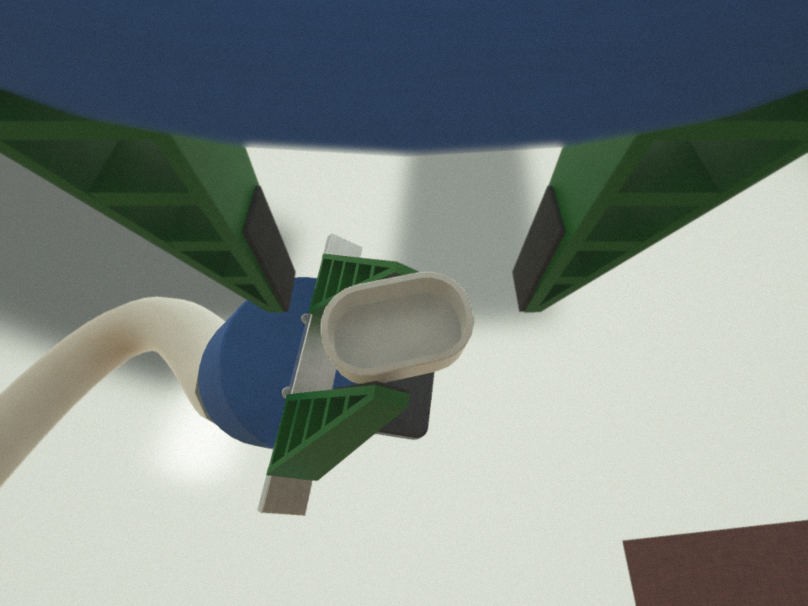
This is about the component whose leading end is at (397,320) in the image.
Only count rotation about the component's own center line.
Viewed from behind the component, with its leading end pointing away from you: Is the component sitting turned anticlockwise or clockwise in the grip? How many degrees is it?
21 degrees clockwise

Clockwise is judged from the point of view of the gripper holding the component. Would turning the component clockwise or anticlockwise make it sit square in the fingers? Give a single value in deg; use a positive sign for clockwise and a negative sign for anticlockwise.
-21

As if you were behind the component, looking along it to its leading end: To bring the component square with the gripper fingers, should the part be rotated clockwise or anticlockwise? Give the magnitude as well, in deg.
21 degrees anticlockwise

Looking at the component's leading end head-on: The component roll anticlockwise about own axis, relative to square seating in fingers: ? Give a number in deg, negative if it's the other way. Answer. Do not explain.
21
